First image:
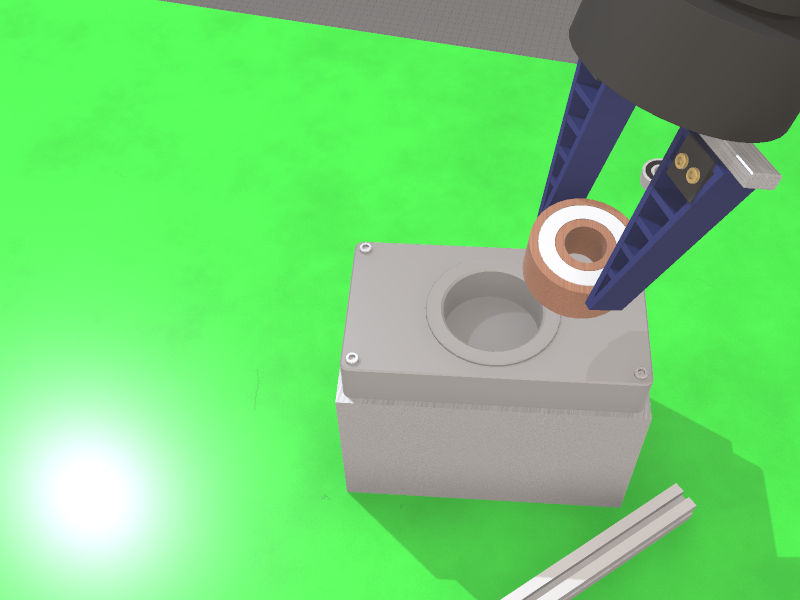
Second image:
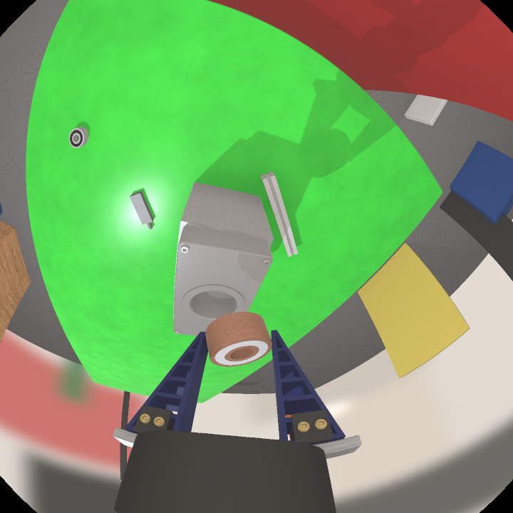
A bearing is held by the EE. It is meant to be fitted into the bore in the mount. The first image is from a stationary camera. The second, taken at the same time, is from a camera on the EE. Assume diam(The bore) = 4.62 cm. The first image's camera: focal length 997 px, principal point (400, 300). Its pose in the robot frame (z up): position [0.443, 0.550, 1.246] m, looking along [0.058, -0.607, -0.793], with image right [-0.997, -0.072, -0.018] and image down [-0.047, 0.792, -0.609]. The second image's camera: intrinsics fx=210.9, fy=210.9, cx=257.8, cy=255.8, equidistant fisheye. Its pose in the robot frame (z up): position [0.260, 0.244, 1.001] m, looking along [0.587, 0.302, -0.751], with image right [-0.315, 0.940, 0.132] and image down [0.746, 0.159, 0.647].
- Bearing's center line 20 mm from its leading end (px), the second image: (241, 353)
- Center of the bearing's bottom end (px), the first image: (576, 271)
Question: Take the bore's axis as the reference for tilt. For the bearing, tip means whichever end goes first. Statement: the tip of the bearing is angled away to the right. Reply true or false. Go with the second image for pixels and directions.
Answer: false
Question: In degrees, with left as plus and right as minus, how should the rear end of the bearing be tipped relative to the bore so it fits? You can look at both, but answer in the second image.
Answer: +9°
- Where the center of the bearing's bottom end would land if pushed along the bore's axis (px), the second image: (232, 286)
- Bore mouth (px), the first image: (493, 308)
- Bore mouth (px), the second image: (213, 306)
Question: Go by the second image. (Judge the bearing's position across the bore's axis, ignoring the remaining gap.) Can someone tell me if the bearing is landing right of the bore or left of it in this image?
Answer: It's landing right of it.
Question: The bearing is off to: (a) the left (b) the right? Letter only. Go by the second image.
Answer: b
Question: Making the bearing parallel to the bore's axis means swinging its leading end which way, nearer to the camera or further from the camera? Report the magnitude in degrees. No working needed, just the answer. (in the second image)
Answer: Nearer, 1 deg
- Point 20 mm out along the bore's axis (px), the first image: (495, 281)
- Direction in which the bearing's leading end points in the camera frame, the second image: [-0.28, -0.62, 0.73]
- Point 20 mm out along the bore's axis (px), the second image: (213, 324)
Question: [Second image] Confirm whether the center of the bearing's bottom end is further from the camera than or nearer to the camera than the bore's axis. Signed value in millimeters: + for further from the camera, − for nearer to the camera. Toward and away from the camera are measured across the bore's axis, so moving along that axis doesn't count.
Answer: -29
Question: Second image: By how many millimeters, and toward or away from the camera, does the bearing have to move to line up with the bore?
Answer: 29 mm away from the camera.
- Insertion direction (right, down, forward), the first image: [0.02, 0.61, 0.79]
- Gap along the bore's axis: 43 mm
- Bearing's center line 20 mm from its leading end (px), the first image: (585, 245)
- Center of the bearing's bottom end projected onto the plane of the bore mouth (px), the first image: (564, 331)
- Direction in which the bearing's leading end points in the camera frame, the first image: [-0.03, 0.48, 0.87]
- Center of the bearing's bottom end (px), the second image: (235, 329)
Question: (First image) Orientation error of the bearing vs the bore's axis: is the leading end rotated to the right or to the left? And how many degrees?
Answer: Left, 4 deg
